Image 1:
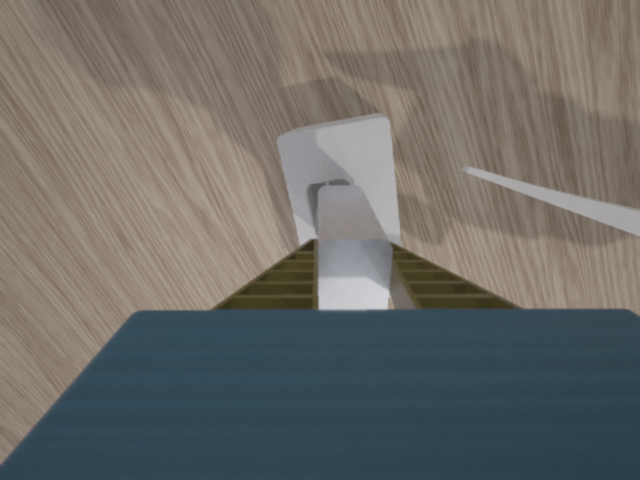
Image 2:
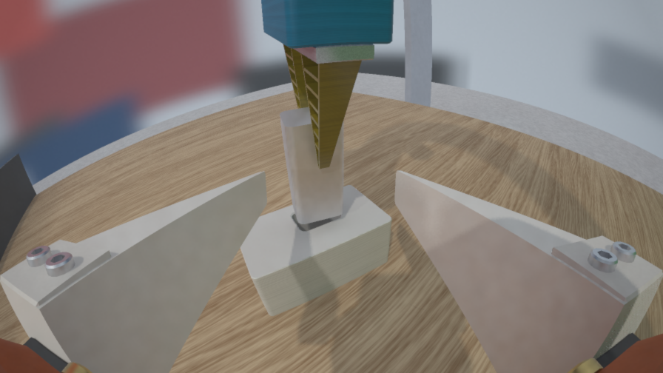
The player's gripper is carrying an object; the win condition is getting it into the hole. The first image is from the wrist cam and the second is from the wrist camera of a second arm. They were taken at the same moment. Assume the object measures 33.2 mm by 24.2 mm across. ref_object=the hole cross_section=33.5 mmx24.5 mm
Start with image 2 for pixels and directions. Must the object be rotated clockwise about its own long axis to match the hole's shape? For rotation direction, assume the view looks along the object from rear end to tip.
no

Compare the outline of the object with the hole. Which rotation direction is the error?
Clockwise

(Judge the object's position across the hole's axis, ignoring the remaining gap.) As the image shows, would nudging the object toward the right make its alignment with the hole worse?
Yes

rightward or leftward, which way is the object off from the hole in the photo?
rightward

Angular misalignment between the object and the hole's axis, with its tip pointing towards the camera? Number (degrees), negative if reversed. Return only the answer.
-7

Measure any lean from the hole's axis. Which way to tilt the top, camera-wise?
Away from the camera.

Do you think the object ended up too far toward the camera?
Yes

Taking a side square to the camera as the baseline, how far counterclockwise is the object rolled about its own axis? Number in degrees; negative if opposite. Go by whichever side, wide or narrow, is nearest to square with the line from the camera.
13

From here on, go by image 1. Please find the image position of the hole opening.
(332, 210)

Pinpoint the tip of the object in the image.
(340, 215)

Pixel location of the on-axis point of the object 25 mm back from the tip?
(343, 232)

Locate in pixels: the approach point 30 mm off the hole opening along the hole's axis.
(326, 230)

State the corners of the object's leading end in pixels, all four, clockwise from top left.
(317, 185), (364, 185), (361, 243), (318, 243)

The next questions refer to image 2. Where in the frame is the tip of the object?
(317, 208)

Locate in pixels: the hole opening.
(316, 215)

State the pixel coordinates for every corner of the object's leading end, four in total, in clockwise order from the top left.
(291, 202), (333, 193), (345, 214), (299, 225)

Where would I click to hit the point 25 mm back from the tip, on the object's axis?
(315, 180)

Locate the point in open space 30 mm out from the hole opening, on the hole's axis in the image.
(311, 181)

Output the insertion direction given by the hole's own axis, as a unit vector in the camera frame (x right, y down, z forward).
[0.07, 0.85, 0.53]

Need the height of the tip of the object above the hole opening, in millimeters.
10

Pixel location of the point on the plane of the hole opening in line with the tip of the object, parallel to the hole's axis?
(318, 218)

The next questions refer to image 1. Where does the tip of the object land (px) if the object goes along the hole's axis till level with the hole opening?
(341, 210)
